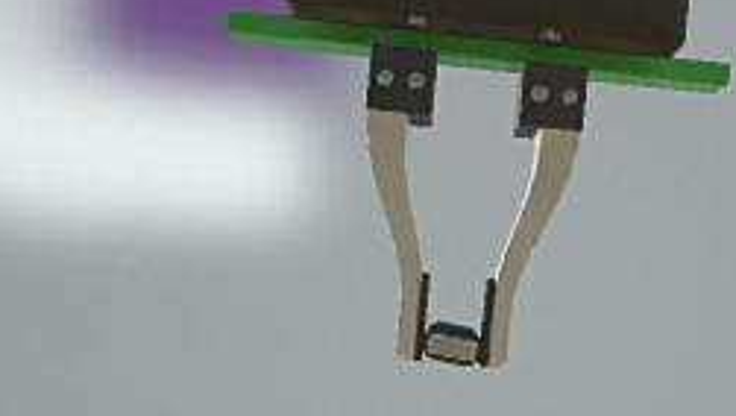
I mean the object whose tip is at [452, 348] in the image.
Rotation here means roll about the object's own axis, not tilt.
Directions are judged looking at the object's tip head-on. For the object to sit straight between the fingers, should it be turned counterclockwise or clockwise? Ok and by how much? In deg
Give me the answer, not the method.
Counterclockwise, 7°
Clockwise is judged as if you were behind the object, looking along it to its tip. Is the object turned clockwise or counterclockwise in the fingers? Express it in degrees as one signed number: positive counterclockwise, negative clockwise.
7
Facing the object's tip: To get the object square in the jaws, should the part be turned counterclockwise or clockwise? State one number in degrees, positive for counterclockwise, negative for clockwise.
7
